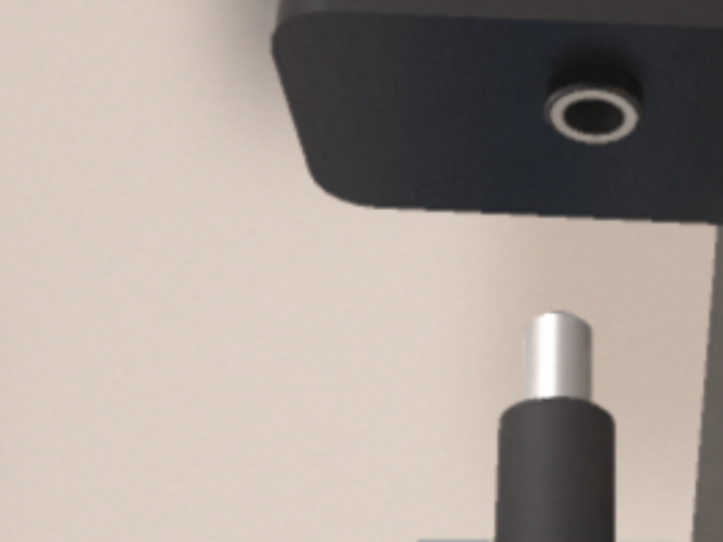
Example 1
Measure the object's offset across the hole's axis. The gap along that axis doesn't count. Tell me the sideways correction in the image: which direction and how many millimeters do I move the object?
Right, 2.5 mm
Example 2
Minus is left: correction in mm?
2.5 mm
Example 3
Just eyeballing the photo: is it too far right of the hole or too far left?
It's too far left.
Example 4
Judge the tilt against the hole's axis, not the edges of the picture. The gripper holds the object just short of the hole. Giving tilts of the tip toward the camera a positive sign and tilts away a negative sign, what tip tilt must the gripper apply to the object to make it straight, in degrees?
+5.1°
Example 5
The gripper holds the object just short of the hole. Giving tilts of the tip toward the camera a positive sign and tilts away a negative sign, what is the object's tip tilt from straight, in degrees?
-5.1°
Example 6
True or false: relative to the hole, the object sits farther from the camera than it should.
False
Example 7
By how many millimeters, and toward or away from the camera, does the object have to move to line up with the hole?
5.1 mm away from the camera.
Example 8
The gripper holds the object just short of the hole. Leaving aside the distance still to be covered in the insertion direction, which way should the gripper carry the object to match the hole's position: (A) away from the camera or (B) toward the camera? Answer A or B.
A
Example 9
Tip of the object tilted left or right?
Left
